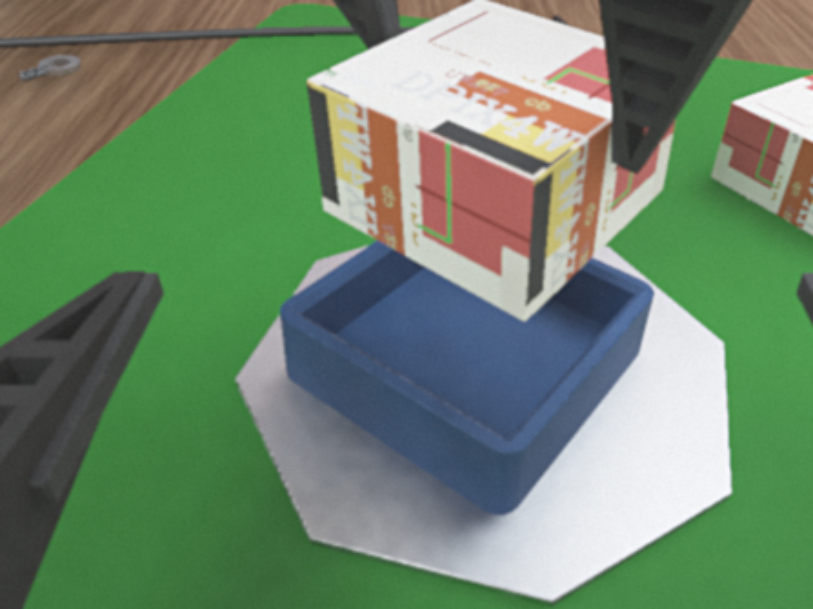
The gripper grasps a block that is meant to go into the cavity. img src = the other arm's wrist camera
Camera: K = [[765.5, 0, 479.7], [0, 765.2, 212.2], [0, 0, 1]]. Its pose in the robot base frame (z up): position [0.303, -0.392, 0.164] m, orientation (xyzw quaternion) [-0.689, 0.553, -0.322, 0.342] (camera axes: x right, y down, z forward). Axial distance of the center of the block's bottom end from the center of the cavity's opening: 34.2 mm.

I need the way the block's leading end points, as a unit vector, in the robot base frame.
[0.06, -0.04, -1.00]
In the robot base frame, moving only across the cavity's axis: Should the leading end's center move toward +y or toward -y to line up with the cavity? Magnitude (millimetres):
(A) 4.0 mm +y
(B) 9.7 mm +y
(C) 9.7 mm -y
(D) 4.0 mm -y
A
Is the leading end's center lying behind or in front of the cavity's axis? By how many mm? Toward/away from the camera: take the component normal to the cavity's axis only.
2.8 mm in front
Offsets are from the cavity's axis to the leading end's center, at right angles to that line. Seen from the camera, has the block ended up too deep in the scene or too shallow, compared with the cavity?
Too shallow
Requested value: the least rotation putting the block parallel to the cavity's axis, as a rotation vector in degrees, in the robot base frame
[2, 4, 0]
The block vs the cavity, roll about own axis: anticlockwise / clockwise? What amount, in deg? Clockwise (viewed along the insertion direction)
3° clockwise
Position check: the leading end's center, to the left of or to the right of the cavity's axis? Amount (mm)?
3.7 mm right
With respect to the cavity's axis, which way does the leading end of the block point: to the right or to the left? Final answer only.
Right
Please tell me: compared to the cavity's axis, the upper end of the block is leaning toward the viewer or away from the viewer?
Toward
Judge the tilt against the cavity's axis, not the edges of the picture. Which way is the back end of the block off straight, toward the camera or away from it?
Toward the camera, by 3°.
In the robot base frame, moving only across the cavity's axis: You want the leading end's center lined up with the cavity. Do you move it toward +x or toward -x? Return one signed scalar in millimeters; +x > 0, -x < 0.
2.3
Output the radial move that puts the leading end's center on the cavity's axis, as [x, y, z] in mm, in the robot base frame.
[2.3, 4.0, 0.0]
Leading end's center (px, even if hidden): (496, 201)
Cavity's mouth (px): (474, 298)
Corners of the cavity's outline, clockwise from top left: (300, 308), (452, 204), (636, 288), (506, 433)
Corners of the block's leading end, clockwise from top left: (328, 212), (477, 117), (658, 192), (523, 320)
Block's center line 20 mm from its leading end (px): (498, 132)
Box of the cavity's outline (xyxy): [300, 204, 636, 433]
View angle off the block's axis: 54°
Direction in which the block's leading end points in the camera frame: [-0.01, 0.80, 0.61]
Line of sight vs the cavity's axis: 50°
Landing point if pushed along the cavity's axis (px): (487, 305)
